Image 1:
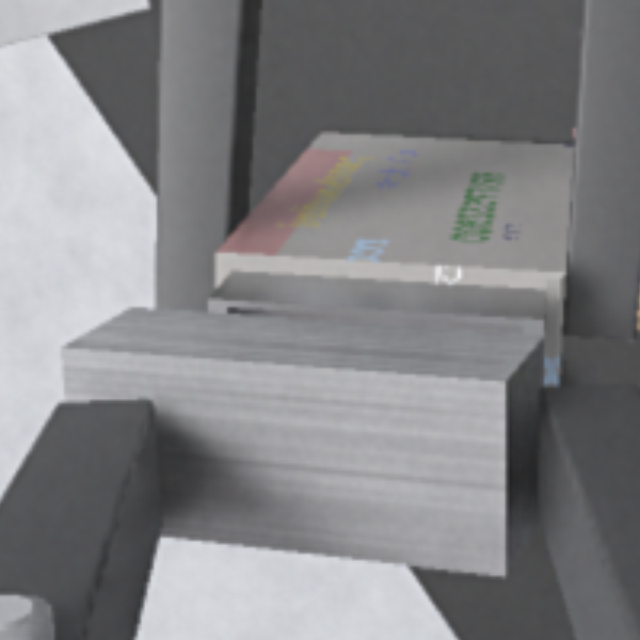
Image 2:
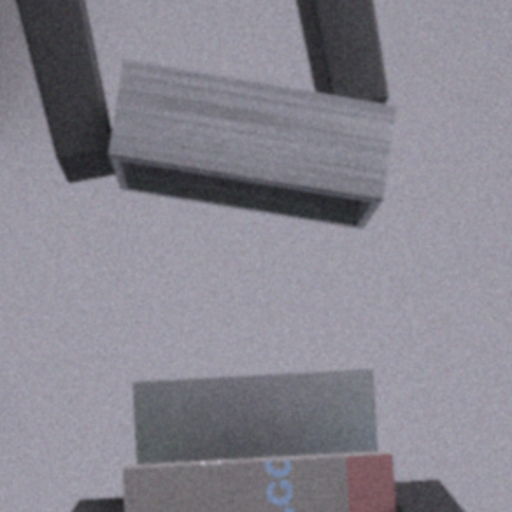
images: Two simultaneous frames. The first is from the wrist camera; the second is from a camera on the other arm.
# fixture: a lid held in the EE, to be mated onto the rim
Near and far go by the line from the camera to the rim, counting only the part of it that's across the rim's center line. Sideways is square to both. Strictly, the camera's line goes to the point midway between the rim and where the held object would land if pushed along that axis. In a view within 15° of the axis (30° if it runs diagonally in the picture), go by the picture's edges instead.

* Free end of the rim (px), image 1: (372, 368)
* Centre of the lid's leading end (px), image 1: (333, 407)
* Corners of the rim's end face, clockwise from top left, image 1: (208, 299), (544, 319), (536, 437), (208, 414)
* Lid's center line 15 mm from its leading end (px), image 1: (279, 456)
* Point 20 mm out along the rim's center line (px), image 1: (349, 422)
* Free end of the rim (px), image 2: (253, 379)
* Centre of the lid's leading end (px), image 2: (244, 195)
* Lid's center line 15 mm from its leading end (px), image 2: (257, 109)
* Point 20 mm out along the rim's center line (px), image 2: (246, 267)
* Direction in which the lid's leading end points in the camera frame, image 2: [-0.15, 0.99, -0.02]
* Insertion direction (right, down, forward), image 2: [0.06, 1.00, -0.01]
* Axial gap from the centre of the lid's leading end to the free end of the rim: 31 mm
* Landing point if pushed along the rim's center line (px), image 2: (254, 376)
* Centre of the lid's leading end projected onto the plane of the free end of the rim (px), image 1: (371, 324)

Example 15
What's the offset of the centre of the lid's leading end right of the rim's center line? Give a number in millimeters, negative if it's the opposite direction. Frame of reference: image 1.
-2

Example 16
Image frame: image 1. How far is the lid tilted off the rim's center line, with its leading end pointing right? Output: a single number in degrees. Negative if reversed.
11

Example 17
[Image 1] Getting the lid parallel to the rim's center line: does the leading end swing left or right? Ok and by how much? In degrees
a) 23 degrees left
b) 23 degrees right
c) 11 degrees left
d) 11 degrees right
c

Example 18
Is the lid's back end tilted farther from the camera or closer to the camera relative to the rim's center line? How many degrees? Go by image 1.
Farther, 4 degrees

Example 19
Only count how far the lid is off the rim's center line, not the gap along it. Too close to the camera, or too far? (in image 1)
Too close.

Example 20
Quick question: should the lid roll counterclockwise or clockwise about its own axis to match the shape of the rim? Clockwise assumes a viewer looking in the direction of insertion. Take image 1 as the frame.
Clockwise

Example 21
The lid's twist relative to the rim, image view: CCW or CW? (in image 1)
CCW

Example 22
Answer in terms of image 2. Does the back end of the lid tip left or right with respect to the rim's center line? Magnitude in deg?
Right, 12 degrees

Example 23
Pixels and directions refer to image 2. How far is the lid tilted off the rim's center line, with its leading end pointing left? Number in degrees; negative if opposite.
12

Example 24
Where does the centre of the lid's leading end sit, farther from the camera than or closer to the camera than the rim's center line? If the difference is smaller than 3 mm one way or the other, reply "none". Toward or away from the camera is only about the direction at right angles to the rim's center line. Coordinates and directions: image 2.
Closer

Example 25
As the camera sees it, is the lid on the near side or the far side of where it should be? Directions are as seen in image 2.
the near side
